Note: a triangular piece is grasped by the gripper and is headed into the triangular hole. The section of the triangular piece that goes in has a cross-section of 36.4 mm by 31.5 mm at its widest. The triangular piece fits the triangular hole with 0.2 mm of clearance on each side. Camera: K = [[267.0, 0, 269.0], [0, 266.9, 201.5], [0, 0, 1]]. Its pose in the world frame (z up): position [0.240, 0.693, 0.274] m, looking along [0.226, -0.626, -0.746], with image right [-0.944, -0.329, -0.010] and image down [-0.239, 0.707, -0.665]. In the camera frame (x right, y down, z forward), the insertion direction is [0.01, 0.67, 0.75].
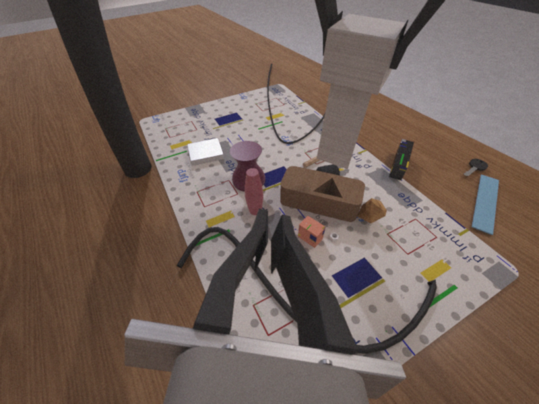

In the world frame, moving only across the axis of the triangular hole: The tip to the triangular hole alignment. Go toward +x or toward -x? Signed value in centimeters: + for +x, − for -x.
-0.11
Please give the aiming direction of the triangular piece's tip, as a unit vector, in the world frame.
[0.03, 0.02, -1.00]
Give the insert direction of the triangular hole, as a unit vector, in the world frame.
[0.00, 0.00, -1.00]
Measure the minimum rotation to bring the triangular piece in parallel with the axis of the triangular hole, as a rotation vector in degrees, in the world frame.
[-1, 2, 0]
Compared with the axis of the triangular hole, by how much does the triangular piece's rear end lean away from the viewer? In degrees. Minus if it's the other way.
1
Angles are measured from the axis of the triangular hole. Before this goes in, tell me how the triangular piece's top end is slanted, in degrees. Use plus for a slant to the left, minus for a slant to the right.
-2°
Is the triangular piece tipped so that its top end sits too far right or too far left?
right
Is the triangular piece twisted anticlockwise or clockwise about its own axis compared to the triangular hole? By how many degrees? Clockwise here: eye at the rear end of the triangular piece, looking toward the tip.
9° clockwise
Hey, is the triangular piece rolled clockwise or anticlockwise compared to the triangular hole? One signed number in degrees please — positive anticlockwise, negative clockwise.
-9
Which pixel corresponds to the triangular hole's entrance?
(329, 188)
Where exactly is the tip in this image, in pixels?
(334, 158)
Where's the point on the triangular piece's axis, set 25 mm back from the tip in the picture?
(339, 139)
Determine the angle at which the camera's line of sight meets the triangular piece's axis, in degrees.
53
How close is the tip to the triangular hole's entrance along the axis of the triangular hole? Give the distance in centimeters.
4.79 cm
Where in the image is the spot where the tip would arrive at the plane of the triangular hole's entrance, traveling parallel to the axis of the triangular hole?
(328, 188)
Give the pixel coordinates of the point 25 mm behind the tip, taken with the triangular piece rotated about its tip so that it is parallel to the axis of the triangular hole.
(339, 139)
